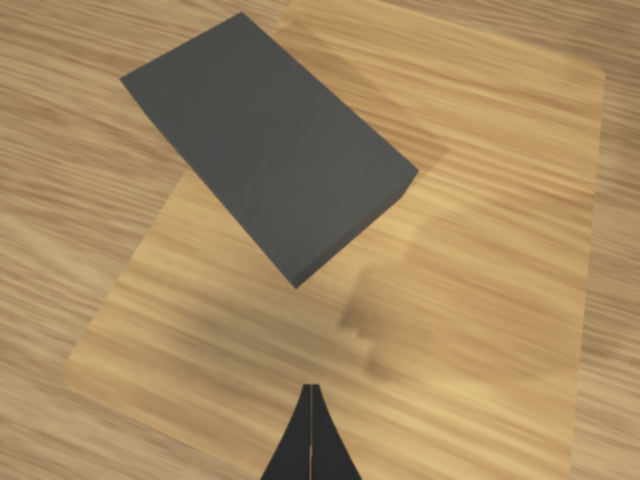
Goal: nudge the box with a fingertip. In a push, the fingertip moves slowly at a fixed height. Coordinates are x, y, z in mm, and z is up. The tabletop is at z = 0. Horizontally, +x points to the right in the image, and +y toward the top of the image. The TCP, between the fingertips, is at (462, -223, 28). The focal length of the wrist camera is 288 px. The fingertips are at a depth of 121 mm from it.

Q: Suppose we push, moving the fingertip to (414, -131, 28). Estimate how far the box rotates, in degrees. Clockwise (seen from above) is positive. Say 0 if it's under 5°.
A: 0

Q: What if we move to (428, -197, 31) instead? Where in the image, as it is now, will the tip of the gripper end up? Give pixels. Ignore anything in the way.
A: (232, 327)
